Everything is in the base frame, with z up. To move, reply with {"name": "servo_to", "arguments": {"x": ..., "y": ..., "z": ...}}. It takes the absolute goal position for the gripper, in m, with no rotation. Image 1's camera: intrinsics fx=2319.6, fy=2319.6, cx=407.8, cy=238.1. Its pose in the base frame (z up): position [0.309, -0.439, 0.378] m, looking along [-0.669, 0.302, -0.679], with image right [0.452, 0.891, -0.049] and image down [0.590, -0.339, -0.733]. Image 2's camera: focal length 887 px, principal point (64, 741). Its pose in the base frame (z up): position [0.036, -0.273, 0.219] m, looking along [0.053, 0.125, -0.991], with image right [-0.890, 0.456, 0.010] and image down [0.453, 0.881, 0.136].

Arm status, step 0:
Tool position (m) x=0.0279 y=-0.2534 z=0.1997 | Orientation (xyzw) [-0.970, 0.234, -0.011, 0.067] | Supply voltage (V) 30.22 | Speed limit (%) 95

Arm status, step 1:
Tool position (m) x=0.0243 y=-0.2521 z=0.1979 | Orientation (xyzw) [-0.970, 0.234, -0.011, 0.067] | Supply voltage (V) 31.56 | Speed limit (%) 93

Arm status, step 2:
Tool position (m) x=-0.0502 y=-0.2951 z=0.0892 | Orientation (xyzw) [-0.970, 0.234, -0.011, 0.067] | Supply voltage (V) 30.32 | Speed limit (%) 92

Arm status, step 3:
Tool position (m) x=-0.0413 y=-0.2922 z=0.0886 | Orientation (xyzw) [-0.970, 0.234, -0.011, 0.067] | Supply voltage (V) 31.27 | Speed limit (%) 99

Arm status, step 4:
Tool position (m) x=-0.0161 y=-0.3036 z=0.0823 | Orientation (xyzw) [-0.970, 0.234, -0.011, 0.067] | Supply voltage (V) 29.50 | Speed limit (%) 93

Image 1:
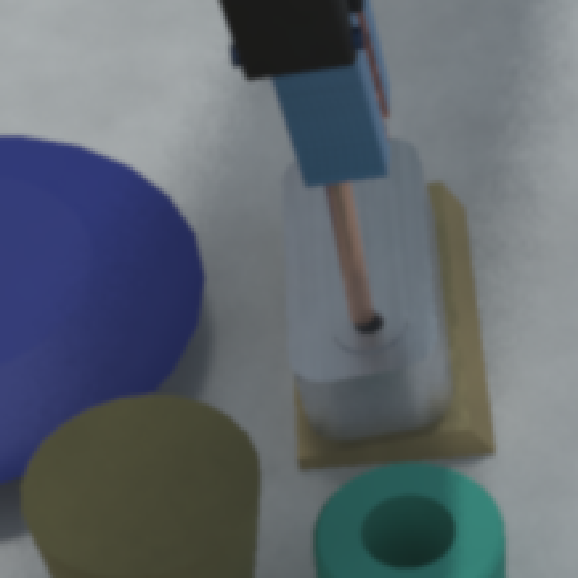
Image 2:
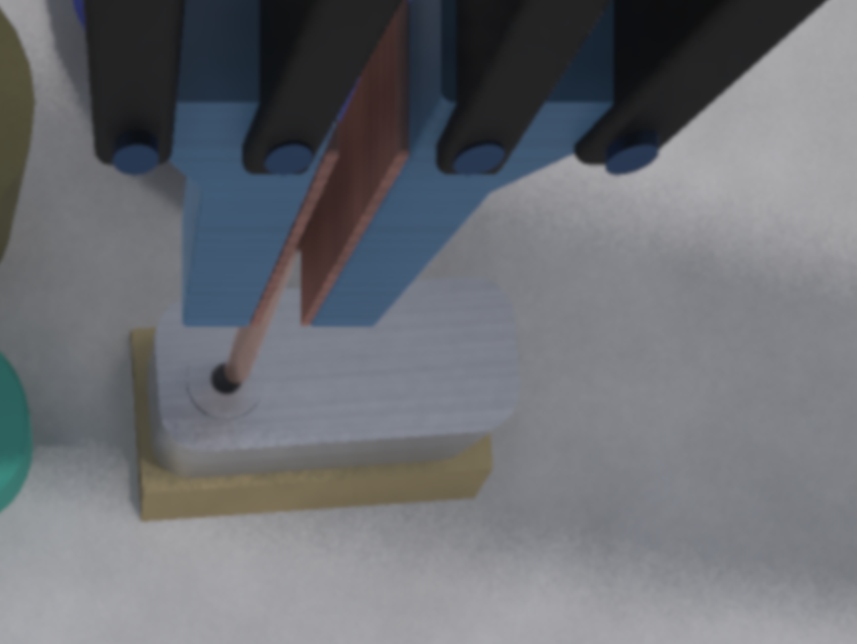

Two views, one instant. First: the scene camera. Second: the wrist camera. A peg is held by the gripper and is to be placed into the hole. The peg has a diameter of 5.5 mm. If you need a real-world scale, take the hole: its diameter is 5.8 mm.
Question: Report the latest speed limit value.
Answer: 93%
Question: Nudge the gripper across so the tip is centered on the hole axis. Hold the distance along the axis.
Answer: {"name": "servo_to", "arguments": {"x": -0.0133, "y": -0.3032, "z": 0.0825}}
